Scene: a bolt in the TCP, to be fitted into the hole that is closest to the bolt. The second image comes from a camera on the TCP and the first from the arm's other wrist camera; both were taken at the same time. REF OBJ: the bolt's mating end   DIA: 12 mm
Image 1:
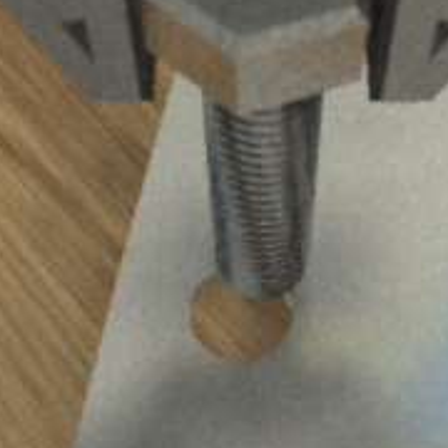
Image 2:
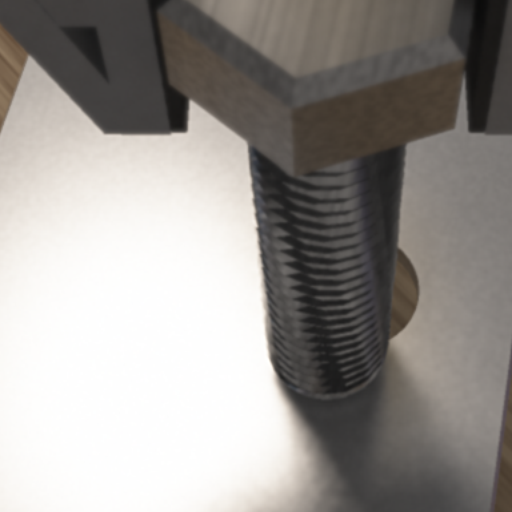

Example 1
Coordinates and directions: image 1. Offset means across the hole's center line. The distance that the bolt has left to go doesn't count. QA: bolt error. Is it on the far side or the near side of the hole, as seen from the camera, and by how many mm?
Far side, 7 mm
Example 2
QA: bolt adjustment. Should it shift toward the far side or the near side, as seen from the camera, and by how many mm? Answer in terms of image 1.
Near side, 7 mm
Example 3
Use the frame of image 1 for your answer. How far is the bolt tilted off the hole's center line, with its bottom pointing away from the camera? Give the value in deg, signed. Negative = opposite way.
0.0
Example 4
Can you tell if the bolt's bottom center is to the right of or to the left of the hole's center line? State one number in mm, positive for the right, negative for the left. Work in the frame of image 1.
3
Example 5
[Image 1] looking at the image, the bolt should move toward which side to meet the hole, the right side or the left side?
the left side
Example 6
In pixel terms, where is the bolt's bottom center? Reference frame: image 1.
(262, 259)
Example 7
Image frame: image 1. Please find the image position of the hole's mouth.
(240, 312)
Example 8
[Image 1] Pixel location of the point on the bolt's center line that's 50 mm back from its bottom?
(262, 17)
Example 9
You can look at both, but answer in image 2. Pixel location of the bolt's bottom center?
(326, 344)
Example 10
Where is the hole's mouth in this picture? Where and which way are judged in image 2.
(354, 288)
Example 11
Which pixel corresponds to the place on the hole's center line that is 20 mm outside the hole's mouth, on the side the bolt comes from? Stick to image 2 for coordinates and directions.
(357, 189)
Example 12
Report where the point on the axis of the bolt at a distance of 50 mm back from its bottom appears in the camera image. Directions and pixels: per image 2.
(326, 42)
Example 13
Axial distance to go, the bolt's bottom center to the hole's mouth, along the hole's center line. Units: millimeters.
2 mm
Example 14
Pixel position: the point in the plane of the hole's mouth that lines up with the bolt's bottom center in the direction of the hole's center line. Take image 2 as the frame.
(326, 350)
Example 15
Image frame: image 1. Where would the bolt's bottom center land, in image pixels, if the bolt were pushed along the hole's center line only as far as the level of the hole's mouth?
(262, 265)
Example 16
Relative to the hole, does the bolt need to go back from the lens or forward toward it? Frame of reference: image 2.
Back from the lens, 7 mm.
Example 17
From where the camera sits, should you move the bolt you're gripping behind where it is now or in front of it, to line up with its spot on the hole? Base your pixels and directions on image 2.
Behind
